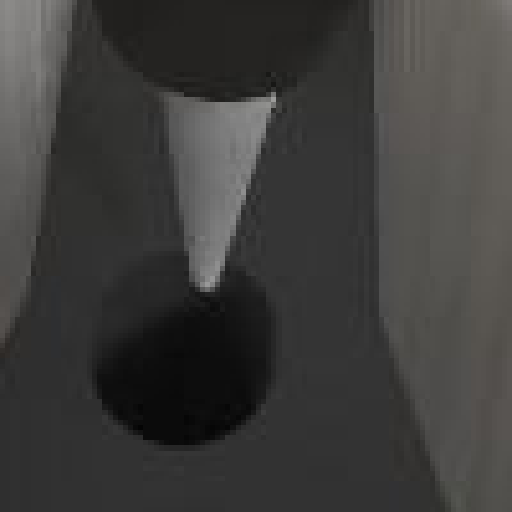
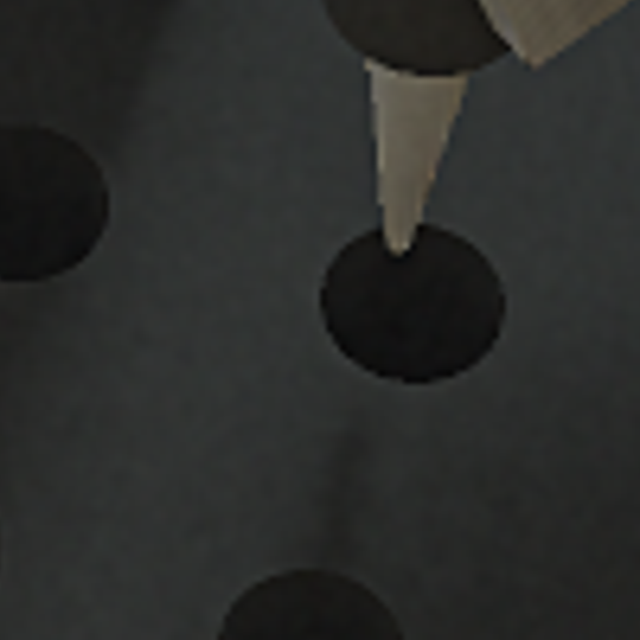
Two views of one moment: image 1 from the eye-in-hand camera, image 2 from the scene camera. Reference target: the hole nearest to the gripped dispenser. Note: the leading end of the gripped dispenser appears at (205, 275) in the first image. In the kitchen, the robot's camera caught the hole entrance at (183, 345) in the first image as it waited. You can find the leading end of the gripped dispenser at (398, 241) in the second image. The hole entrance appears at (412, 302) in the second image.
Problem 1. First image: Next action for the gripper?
It's lined up and straight, so slide it straight in.
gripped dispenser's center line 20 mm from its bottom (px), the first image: (216, 126)
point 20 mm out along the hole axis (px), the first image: (191, 208)
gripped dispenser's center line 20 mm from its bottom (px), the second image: (415, 103)
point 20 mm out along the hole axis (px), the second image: (429, 168)
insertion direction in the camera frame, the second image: [0.07, 0.54, 0.84]
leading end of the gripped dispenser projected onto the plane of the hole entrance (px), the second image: (391, 298)
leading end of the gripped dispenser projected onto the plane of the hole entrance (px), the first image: (201, 331)
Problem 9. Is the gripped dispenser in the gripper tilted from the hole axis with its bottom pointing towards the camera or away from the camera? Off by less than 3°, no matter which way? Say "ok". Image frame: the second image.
ok
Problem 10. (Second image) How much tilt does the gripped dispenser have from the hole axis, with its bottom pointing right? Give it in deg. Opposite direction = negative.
0
